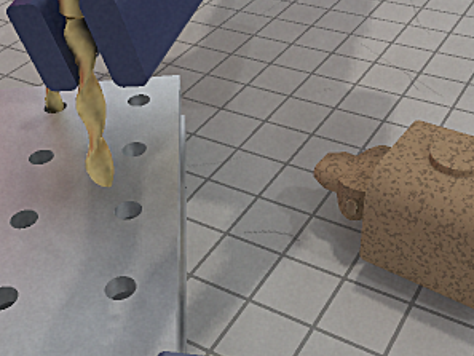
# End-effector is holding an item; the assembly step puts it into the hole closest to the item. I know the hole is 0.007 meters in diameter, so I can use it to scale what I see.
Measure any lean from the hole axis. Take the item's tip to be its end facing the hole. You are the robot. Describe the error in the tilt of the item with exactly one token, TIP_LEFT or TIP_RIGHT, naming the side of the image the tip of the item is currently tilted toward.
TIP_LEFT

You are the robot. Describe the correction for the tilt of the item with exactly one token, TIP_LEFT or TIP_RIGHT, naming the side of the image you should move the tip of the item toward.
TIP_RIGHT

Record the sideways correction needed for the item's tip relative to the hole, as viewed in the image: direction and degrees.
Right, 4°

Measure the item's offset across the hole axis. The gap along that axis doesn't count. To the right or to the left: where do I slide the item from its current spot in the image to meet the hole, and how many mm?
To the left, 1.5 mm
